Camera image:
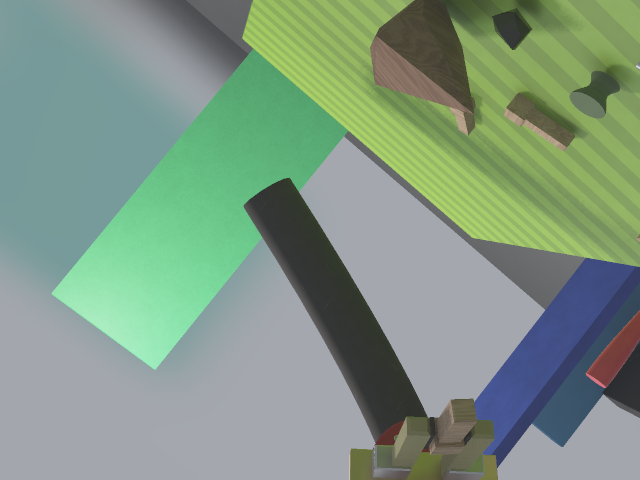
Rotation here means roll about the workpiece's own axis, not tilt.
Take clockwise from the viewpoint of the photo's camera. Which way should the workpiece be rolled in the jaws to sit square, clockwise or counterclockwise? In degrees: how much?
5° clockwise
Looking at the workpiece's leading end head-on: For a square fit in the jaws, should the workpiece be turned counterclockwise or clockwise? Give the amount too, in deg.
5° clockwise
